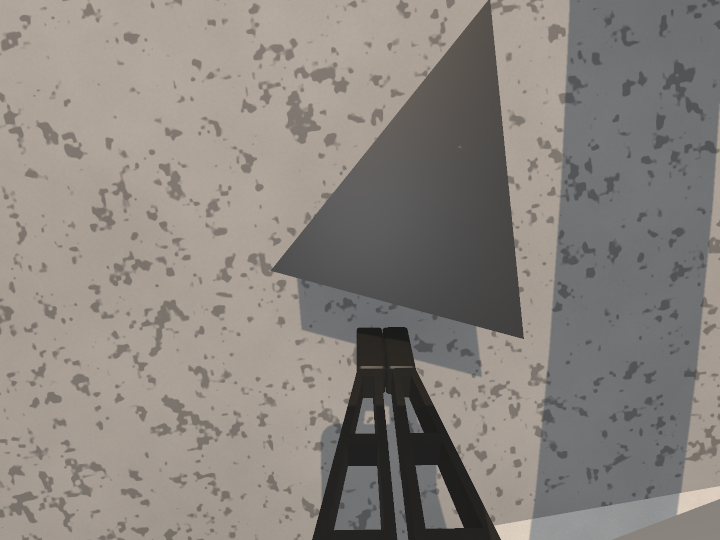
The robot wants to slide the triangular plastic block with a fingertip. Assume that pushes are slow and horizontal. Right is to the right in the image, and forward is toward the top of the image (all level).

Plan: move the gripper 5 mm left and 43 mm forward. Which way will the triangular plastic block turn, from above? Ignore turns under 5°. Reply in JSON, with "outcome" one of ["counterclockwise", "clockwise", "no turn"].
{"outcome": "clockwise"}

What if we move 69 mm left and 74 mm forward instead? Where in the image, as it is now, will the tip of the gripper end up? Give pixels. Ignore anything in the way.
(185, 136)

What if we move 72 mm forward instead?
(382, 143)

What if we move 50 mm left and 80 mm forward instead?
(240, 117)

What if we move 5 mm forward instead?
(381, 326)
